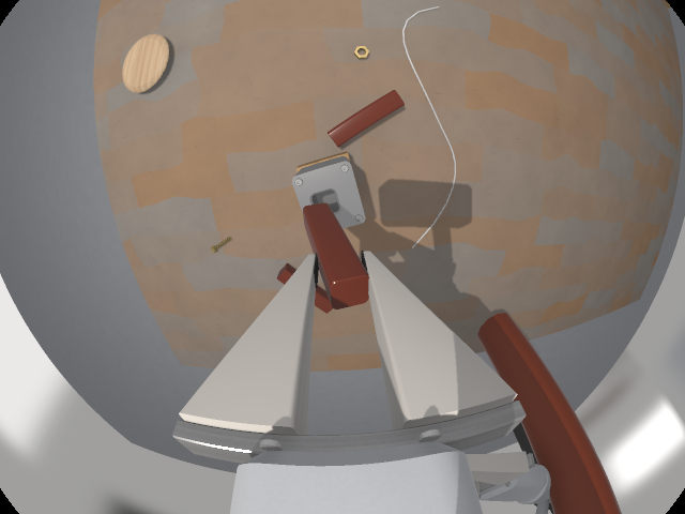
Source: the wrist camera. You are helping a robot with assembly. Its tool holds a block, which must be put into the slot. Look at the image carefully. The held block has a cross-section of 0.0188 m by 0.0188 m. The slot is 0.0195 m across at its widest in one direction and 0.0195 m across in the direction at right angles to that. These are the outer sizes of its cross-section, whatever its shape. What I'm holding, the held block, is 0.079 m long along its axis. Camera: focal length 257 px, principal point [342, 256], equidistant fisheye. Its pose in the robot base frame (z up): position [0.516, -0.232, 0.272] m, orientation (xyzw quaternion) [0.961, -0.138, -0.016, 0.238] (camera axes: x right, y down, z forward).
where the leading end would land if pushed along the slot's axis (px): [318, 203]
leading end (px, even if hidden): [316, 215]
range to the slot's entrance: 21.1 cm
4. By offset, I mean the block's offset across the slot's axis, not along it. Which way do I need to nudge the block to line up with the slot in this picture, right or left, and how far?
Right, 5.3 mm
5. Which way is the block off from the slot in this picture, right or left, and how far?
Left, 5.3 mm
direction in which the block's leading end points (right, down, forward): [-0.28, -0.58, 0.77]
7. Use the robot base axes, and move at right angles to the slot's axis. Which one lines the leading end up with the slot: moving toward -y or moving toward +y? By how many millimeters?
-y, 1.6 mm
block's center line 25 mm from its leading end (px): [324, 233]
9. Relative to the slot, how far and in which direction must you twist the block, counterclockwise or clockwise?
Twist it 13° counterclockwise.
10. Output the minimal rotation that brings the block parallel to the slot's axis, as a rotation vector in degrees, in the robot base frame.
[-13, -11, 0]
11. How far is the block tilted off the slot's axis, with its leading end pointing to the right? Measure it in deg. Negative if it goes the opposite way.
-16
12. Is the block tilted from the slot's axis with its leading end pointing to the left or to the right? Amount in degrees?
left, 16°
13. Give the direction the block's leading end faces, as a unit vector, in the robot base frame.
[-0.19, 0.22, -0.96]
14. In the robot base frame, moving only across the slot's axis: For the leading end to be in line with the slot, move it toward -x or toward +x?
+x
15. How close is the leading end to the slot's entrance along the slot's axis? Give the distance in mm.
Unclear from this far: roughly 15 to 37 mm. A closer look would help.
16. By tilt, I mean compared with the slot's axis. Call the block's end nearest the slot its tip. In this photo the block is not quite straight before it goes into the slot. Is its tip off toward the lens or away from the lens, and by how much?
Toward the lens, 7°
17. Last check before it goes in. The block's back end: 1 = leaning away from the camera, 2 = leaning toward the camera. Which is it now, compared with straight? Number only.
1
